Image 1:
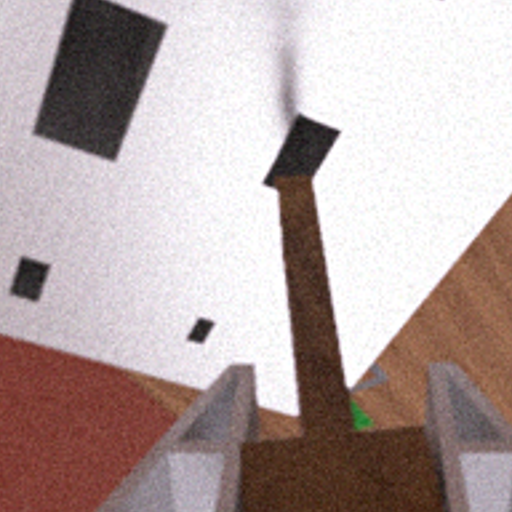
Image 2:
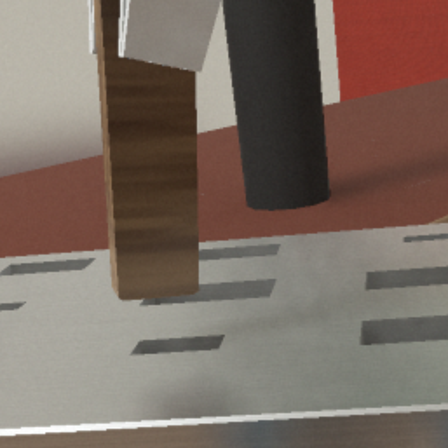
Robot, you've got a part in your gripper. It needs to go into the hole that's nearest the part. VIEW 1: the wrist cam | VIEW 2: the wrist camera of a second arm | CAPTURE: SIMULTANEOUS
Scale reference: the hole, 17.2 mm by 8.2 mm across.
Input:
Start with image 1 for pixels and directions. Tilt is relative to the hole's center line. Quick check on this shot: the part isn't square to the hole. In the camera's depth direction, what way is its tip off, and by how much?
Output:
Away from the camera, 7°
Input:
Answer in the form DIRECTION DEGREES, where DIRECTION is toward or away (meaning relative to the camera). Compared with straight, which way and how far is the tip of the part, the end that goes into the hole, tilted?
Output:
away 7
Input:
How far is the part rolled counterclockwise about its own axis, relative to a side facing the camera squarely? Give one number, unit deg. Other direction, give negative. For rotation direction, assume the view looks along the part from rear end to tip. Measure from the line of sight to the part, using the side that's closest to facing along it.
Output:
-4
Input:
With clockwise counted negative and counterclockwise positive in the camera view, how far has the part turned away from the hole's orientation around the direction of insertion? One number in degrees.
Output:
+26°
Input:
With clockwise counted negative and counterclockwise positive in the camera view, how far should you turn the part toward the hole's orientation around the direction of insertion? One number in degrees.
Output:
-26°
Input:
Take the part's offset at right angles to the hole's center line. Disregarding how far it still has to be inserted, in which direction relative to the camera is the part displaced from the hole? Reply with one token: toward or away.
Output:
away
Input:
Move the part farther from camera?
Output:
No
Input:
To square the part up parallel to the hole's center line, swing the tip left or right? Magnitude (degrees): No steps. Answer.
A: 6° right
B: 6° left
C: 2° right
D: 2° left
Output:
A
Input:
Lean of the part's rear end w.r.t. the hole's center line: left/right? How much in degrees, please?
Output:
6° right
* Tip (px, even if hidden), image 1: [295, 211]
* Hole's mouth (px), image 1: [300, 158]
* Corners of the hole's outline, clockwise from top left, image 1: [298, 111], [345, 130], [301, 201], [258, 185]
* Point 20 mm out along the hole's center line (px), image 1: [296, 242]
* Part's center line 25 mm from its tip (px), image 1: [309, 315]
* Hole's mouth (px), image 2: [178, 344]
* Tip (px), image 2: [155, 294]
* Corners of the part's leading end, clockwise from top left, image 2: [118, 293], [186, 287], [192, 294], [123, 301]
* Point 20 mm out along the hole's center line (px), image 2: [160, 241]
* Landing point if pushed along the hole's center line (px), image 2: [165, 346]
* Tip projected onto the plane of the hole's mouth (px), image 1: [297, 169]
